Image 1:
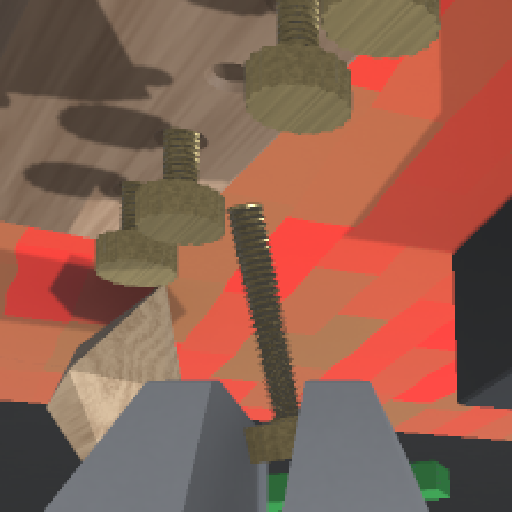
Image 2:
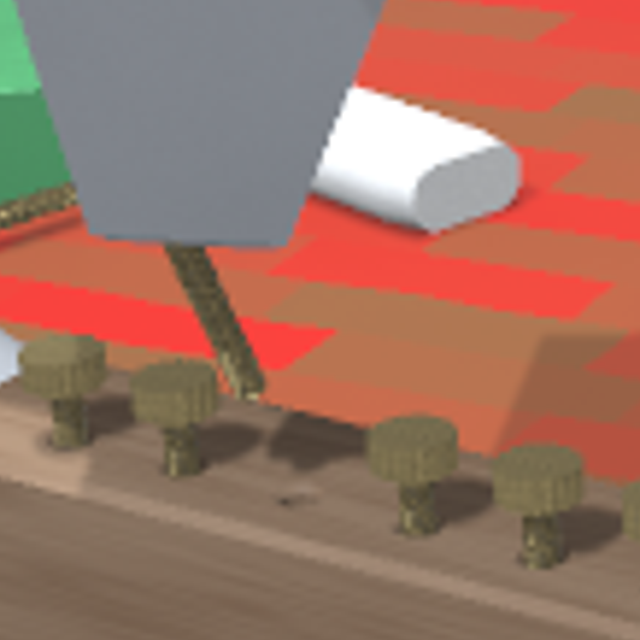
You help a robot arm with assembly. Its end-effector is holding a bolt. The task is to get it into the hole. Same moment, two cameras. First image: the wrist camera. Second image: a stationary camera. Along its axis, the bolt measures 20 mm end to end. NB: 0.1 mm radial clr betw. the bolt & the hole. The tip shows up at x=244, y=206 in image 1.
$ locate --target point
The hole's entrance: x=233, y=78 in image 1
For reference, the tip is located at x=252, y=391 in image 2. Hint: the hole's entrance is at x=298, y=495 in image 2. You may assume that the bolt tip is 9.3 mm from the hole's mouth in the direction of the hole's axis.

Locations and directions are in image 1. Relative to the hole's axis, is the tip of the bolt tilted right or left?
Left

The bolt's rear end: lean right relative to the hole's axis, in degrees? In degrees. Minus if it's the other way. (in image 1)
11

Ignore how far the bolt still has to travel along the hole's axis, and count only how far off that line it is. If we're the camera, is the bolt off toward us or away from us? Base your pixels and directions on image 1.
away from us

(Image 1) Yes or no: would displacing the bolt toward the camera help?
Yes

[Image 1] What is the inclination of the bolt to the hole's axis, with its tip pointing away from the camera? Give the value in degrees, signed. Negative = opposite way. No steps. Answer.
-15

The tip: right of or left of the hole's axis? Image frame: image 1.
Right

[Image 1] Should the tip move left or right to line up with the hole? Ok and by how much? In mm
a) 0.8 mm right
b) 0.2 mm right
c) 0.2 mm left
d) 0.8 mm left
d

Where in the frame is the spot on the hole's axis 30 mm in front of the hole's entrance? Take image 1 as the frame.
x=235, y=454

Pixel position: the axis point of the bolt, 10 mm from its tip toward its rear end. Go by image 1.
x=270, y=332

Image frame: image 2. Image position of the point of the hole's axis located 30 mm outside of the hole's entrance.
x=265, y=142

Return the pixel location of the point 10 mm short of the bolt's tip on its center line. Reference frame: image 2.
x=203, y=288

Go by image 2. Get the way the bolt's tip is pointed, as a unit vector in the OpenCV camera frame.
[0.32, 0.74, 0.59]

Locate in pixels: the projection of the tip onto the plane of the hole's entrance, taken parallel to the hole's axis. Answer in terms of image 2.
x=262, y=498

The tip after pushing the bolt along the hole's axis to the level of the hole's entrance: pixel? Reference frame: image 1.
x=243, y=97

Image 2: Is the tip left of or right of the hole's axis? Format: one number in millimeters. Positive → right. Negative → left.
-2.9

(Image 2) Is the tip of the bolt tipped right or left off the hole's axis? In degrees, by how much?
17° right

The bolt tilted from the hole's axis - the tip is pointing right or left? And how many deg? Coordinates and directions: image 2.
17° right
